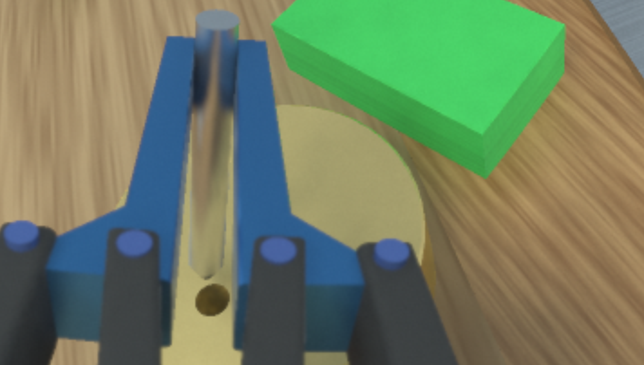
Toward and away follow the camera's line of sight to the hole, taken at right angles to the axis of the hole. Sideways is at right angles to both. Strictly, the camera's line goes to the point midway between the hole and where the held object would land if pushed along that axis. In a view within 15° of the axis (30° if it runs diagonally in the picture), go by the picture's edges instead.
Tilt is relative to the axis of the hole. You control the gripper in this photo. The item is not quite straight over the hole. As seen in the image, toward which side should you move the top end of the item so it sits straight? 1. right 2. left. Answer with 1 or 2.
2
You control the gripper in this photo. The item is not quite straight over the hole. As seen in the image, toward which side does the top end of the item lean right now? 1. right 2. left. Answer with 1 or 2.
1
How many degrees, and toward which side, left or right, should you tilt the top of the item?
26 degrees, left
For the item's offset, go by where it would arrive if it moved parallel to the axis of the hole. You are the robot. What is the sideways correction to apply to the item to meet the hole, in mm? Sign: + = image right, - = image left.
-3 mm
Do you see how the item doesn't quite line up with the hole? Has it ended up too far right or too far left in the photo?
It's ended up too far right.
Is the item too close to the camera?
No.
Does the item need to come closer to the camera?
Yes.
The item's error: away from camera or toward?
Away from the camera.
